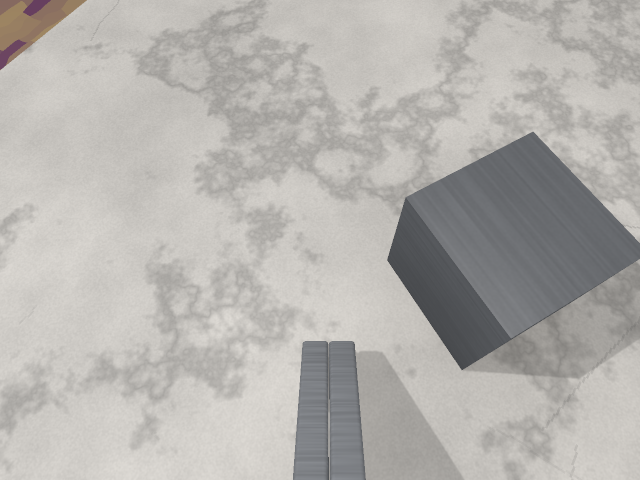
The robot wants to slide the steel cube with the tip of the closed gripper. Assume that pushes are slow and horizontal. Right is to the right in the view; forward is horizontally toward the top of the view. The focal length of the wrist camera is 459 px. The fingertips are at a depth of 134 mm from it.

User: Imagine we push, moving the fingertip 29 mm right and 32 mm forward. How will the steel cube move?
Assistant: It slides, and turns clockwise by about 20° (seen from above).
